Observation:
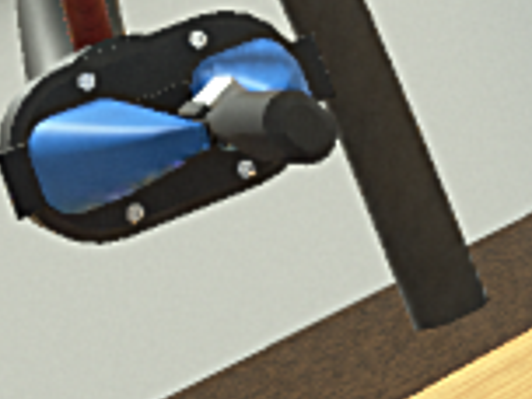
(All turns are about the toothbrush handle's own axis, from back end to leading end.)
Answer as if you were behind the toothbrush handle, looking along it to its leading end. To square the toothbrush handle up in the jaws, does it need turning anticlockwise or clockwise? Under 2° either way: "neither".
anticlockwise
